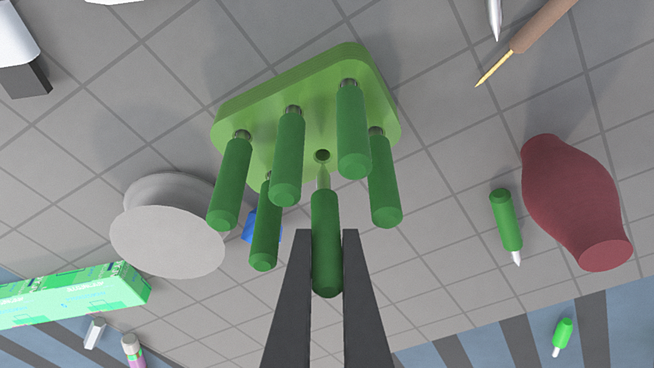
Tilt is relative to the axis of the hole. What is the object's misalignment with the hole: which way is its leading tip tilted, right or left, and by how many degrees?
Left, 2.0 degrees

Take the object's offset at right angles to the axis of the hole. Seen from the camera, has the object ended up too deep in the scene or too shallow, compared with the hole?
Too shallow
